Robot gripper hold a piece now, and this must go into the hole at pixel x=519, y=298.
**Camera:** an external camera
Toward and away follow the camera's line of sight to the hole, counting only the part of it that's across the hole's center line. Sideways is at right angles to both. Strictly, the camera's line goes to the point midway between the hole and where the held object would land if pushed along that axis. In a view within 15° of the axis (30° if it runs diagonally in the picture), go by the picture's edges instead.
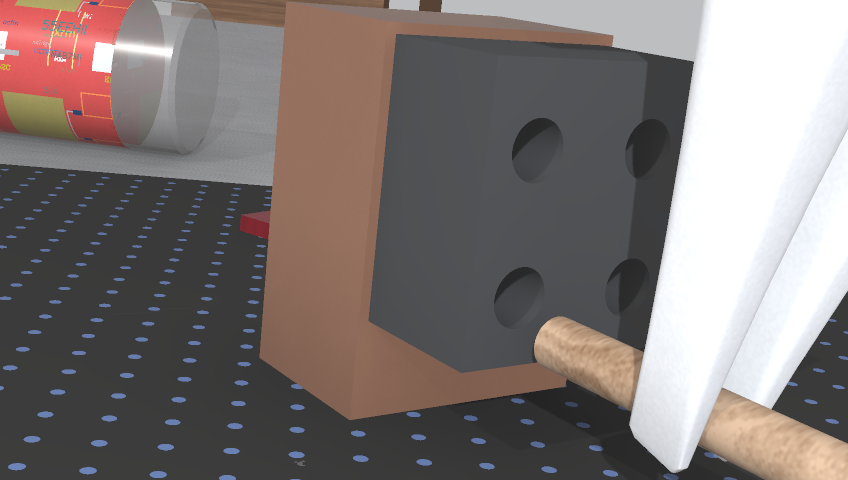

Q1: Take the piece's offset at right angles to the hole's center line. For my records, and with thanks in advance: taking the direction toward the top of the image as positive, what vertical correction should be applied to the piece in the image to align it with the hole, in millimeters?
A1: +4 mm
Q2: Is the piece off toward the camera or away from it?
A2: away
